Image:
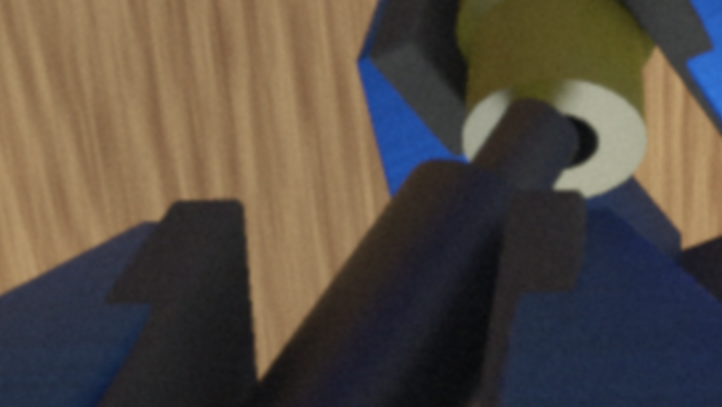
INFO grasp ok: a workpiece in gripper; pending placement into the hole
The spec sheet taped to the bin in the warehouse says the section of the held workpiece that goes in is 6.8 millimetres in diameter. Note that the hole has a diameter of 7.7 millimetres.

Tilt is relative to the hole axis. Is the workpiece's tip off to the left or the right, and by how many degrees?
The right, 25.8°
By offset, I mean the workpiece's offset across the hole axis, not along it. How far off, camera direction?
4 mm too close to the camera.
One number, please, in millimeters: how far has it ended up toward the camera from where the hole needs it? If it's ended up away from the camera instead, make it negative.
+4 mm
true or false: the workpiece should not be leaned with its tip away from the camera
false
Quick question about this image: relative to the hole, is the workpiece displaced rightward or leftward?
It's displaced leftward.
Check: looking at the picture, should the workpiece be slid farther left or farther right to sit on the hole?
Farther right
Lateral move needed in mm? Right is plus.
1 mm
